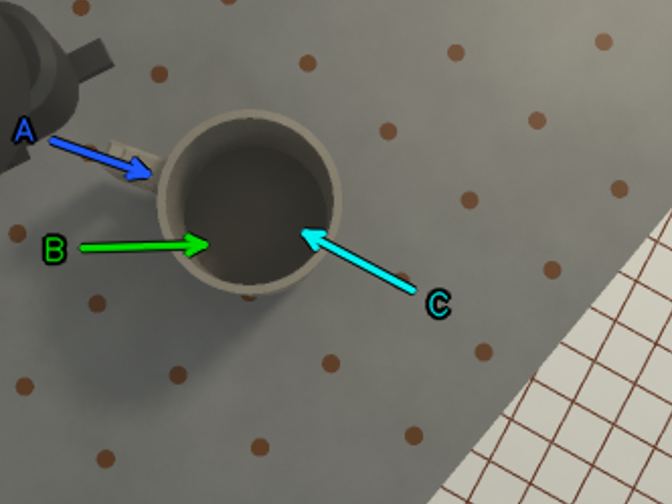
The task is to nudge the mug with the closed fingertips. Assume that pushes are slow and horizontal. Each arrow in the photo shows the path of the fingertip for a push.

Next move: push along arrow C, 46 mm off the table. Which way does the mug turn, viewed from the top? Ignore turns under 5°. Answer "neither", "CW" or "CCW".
neither
